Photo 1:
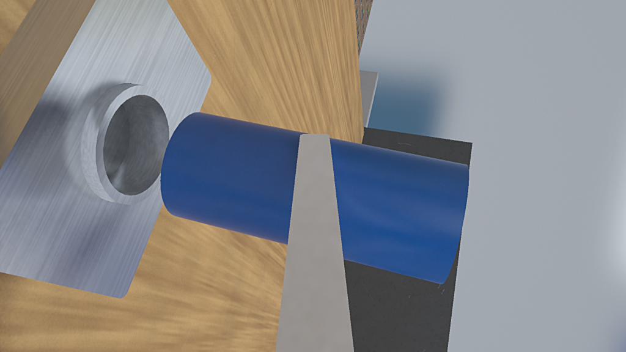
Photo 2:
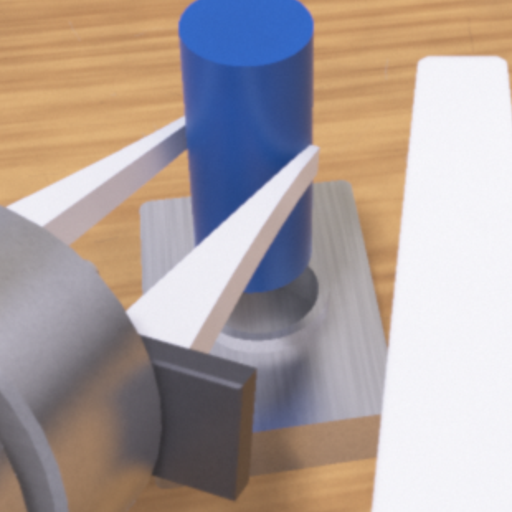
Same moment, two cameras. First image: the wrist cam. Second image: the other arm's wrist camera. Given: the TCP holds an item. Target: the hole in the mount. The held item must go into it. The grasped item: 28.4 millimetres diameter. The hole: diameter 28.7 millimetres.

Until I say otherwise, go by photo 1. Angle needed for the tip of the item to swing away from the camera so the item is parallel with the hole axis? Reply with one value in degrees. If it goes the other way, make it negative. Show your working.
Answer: If it were straight, the item would be seen about 61° from end-on
It's seen about 62° from end-on
Its back end leans 62 - 61 = 1° away from the camera, so its tip points towards the camera
Answer: 1
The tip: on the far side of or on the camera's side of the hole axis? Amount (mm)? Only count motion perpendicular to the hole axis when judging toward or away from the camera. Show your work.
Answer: Photo 1: tip at (191, 164), hole at (140, 145)
Photo 2: tip at (253, 249), hole at (262, 290)
Let g be the gap along the axis, d the offset away from photo 1's camera, and s the offset downward in photo 1
s ≈ 2.6 mm
In photo 1 it looks 13.4 mm out along the axis: 0.81 g + 0.58 d - 0.01 s = 13.4
In photo 2 it looks -1.4 mm across the axis (right is positive): 0.93 d + 0.38 s = -1.4
Solving: g = 18.4 mm, d = -2.6 mm
Answer: 2.6 mm to the camera's side
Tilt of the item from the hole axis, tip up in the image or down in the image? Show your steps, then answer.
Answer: Tip at (191, 164)
50 mm back along its center line: (376, 206)
If it were straight, that would be at (378, 198)
The difference has a component of 8.0 px down in the image
At about 4.14 px/mm, that's 8.0 / 4.14 = 1.9 mm
Its back end leans asin(1.9 / 50) = 2° that way, so its tip points up in the image
Answer: Up
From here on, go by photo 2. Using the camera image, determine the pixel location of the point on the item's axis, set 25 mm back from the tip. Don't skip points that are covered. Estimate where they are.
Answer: (251, 174)
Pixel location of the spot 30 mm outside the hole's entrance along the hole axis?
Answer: (255, 204)
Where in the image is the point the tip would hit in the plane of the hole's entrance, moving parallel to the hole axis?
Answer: (258, 301)
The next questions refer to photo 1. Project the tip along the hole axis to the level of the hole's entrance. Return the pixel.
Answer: (132, 153)
